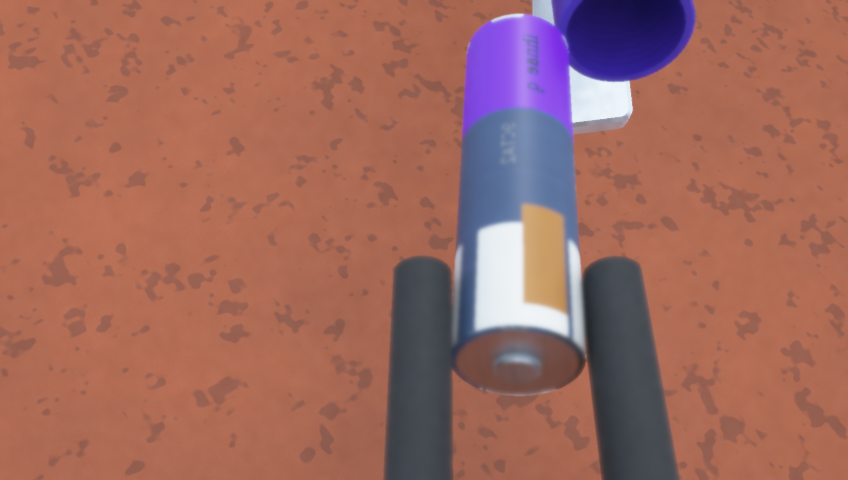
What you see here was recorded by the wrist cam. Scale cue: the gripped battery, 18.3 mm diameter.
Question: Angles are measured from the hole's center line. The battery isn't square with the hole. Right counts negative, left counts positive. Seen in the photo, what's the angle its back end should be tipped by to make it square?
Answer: -3°

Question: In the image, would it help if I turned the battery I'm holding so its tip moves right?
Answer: No

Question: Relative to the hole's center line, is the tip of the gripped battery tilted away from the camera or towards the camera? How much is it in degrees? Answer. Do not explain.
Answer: 0°
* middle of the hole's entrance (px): (625, 30)
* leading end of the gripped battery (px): (517, 54)
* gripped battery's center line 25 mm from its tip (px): (517, 152)
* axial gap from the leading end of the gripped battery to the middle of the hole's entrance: 0.0031 m
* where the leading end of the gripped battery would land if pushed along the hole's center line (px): (516, 43)
